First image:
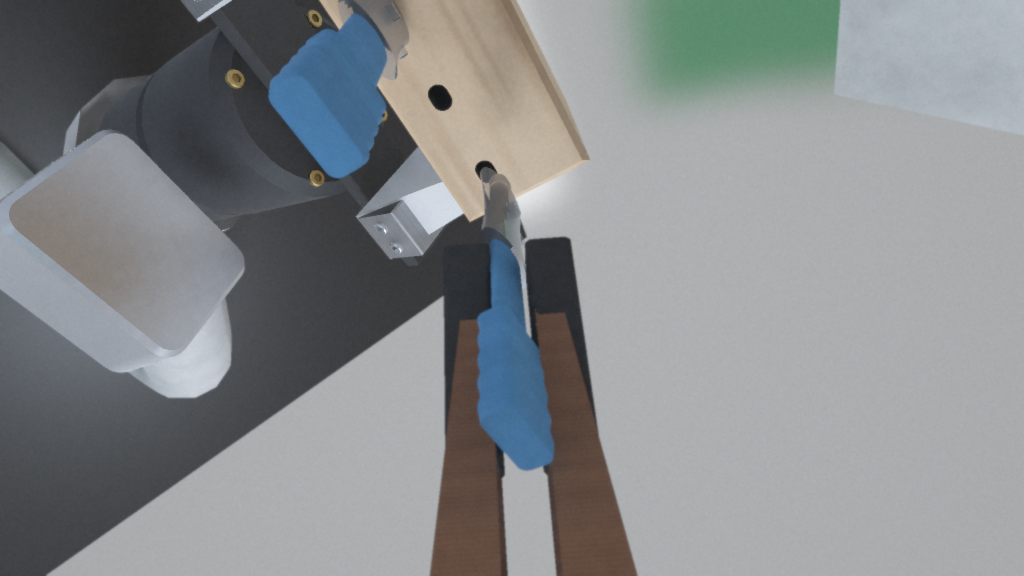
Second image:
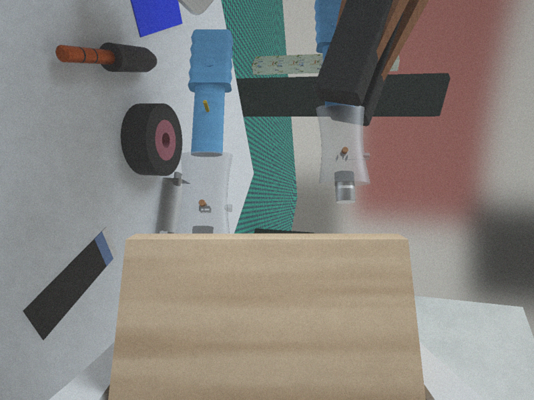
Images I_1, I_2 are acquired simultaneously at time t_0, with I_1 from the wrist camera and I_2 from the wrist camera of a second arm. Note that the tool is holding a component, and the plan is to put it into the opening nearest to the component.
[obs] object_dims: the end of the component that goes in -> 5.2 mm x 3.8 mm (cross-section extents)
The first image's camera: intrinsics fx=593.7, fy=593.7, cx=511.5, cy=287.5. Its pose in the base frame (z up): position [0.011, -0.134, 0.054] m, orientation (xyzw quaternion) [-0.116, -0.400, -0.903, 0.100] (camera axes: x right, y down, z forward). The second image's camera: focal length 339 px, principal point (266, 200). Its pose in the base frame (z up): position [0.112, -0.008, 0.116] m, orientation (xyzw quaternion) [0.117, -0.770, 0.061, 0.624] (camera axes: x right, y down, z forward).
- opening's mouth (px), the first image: (486, 171)
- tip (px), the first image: (500, 184)
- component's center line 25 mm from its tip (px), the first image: (504, 250)
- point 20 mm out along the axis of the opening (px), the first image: (488, 216)
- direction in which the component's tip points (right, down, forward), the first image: [-0.05, -0.59, 0.81]
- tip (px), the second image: (345, 202)
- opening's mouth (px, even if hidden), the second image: (352, 239)
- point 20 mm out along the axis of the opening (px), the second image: (347, 163)
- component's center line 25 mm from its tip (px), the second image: (340, 116)
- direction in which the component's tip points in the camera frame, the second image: [0.00, 0.97, -0.25]
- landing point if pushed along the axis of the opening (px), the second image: (348, 241)
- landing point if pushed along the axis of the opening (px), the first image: (498, 163)

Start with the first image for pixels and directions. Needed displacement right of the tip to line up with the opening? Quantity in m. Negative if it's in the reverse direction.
-0.0027

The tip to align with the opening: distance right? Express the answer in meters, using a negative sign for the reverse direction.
-0.0027

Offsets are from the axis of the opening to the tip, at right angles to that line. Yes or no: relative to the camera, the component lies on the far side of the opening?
No

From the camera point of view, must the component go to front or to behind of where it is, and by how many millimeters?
To behind, 1.8 mm

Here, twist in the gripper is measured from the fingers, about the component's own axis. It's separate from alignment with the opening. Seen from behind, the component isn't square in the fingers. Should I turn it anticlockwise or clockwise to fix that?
clockwise

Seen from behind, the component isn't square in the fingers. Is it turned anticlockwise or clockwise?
anticlockwise

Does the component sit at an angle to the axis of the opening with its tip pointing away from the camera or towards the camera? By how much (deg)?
0°

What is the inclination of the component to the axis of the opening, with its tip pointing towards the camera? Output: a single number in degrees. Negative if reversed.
0

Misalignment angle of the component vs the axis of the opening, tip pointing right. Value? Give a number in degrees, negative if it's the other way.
1
